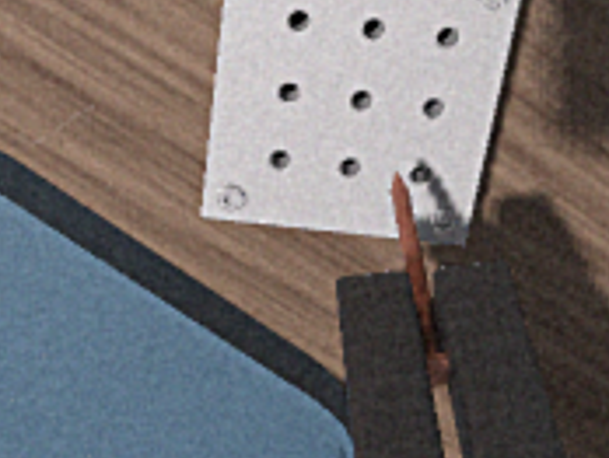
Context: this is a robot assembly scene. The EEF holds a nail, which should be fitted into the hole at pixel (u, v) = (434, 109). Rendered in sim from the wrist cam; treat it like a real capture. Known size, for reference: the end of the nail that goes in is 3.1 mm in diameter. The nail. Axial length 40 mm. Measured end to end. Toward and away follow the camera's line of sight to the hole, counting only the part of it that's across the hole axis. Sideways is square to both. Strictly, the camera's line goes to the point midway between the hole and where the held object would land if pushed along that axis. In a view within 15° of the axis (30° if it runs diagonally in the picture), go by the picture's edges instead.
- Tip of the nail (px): [396, 171]
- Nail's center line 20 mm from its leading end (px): [413, 261]
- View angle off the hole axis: 22 degrees
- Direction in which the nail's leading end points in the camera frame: [0.00, -0.68, 0.74]
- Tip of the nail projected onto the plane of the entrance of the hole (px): [381, 135]
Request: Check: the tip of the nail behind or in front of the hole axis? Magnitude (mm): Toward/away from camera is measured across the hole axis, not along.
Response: 0.1 mm behind
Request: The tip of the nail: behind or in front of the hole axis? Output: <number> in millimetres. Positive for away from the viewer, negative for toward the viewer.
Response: +0.1
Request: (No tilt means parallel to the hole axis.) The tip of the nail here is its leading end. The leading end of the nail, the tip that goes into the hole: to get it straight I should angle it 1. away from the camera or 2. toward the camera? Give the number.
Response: 1
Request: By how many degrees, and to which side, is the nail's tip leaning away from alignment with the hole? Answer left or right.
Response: 9 degrees, right
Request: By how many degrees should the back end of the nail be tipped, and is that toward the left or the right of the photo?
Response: 9°, toward the right.
